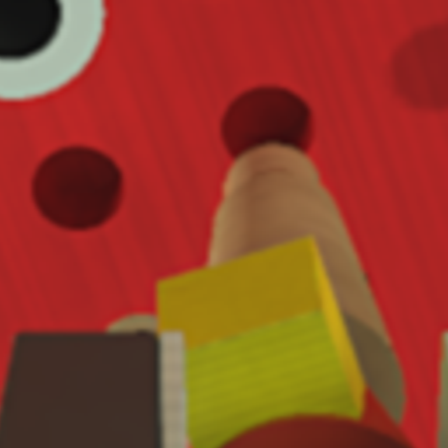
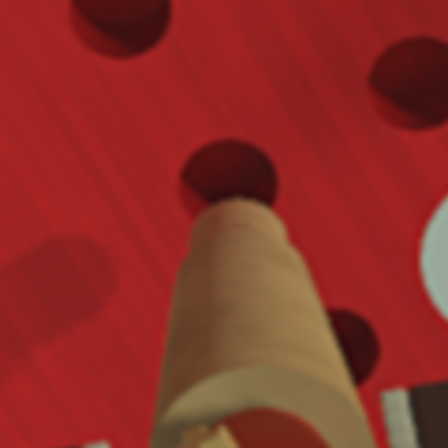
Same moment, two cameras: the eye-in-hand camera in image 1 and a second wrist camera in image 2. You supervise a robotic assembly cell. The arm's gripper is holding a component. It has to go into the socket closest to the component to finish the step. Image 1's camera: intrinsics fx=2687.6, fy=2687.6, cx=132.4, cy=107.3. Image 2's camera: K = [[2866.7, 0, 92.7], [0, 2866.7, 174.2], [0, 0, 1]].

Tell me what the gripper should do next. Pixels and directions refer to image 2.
It's lined up and straight, so slide it straight in.
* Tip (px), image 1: (272, 186)
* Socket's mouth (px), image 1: (268, 129)
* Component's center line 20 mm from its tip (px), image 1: (290, 337)
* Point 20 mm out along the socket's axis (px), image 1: (283, 265)
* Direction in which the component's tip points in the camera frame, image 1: [0.00, -0.39, 0.92]
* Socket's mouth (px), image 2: (228, 185)
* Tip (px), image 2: (236, 244)
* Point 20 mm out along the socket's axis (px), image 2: (244, 329)
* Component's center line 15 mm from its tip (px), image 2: (249, 360)
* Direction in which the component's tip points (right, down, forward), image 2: [0.00, -0.39, 0.92]
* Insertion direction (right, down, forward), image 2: [0.00, -0.39, 0.92]
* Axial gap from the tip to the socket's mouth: 8.9 mm
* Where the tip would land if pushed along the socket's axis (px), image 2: (230, 184)
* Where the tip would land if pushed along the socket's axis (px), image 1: (266, 129)
